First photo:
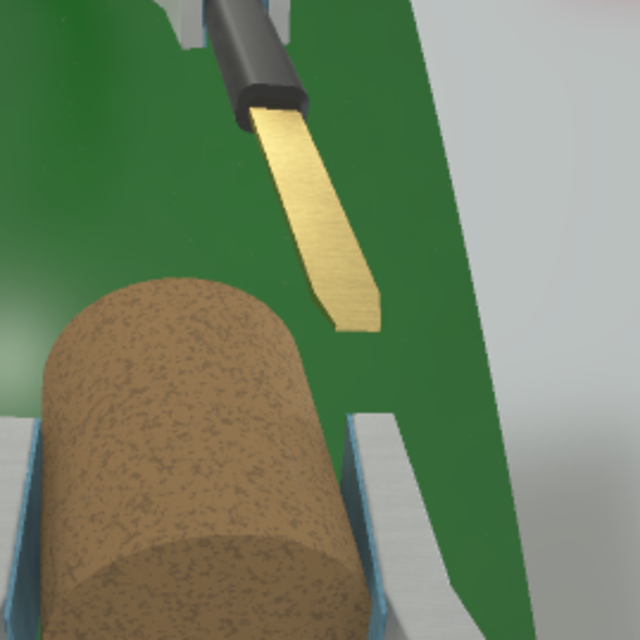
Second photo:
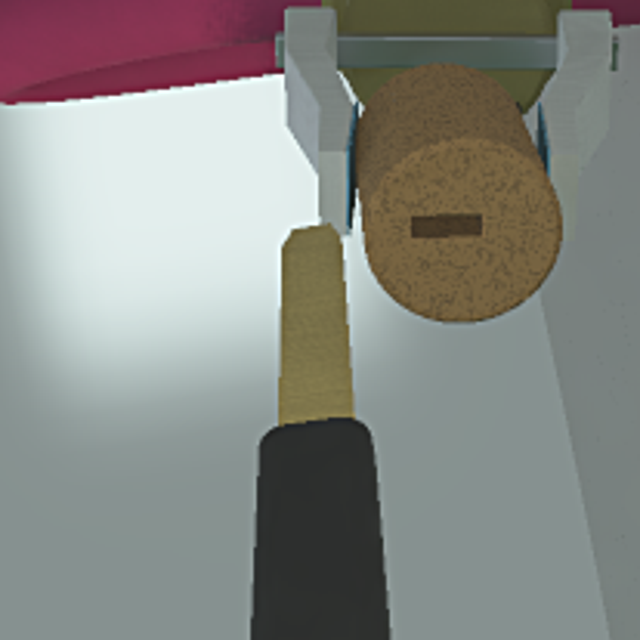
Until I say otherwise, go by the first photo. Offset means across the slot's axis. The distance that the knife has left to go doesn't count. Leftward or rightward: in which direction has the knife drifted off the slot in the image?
Rightward
